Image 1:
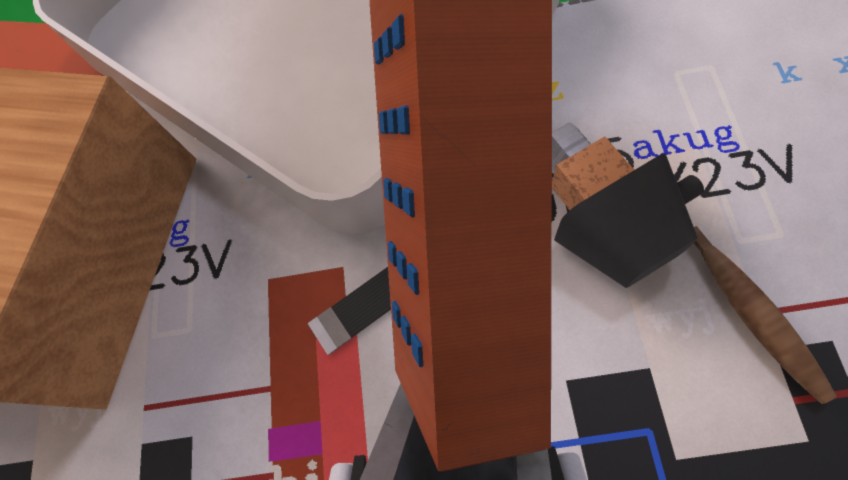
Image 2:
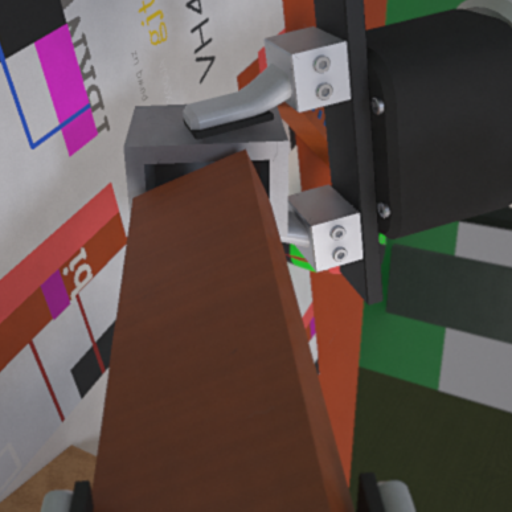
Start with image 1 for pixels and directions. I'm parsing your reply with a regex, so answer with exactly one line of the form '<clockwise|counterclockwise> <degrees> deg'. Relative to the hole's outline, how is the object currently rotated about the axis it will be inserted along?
counterclockwise 23 deg
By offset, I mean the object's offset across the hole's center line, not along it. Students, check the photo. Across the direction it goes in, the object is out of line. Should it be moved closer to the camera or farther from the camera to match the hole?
Closer
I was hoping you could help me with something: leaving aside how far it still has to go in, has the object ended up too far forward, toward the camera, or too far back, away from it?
back
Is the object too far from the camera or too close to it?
Too far from the camera, by 1.7 mm.
